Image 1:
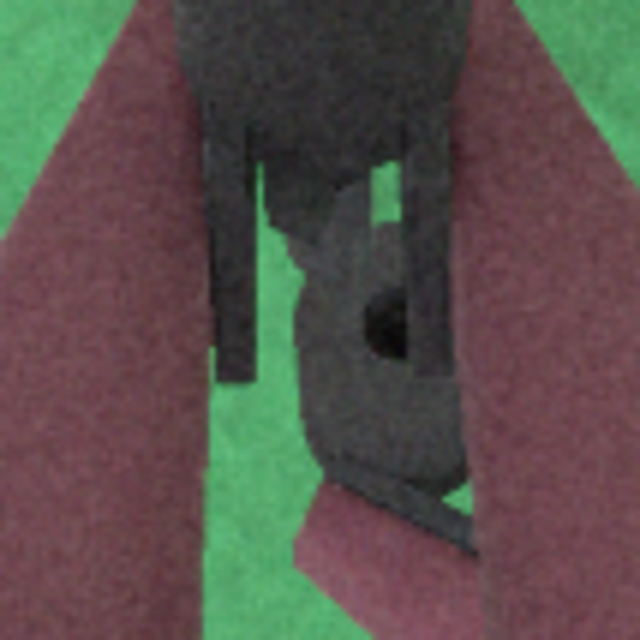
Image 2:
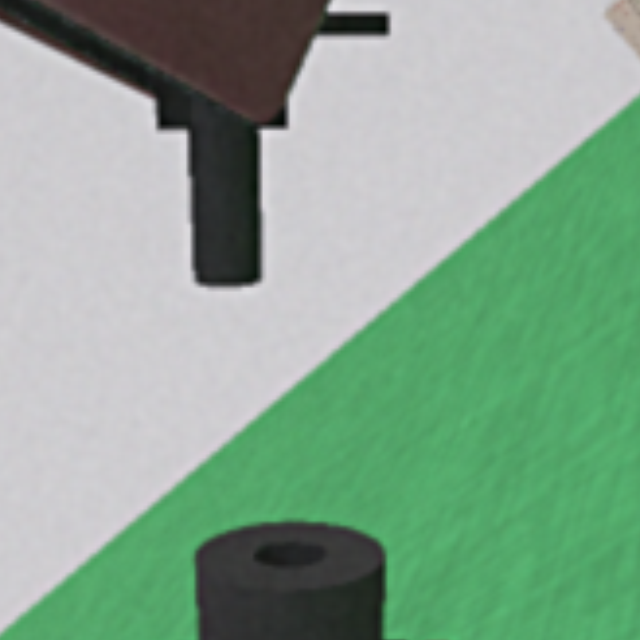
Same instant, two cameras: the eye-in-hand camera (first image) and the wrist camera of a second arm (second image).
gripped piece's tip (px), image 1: (329, 240)
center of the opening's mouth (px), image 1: (403, 322)
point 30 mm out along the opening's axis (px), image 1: (408, 178)
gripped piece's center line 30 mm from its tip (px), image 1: (323, 59)
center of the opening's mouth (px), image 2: (289, 553)
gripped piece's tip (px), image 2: (228, 281)
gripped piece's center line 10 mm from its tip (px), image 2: (224, 171)
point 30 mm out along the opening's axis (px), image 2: (283, 241)
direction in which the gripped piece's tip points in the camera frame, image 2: [0.01, 0.93, 0.36]
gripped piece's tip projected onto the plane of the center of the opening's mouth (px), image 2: (237, 540)
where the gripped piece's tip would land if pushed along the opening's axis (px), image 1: (333, 357)
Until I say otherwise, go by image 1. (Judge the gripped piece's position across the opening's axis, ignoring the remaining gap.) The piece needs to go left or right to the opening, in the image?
Right
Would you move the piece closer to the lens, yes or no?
No
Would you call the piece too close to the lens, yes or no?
Yes
